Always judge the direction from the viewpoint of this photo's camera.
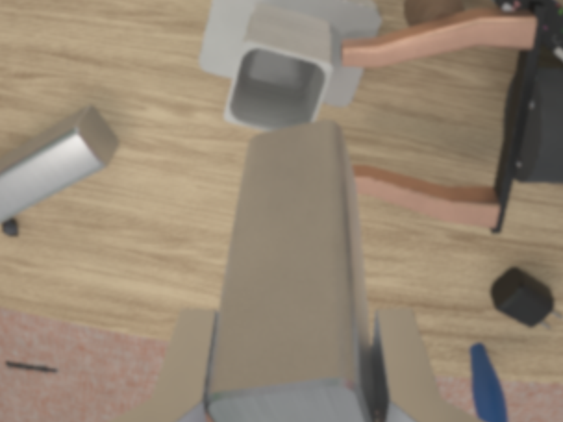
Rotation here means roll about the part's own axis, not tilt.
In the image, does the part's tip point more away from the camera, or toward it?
away

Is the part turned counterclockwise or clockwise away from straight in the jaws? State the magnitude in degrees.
counterclockwise, 15°

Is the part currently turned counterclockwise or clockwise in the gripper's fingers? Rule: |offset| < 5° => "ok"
counterclockwise
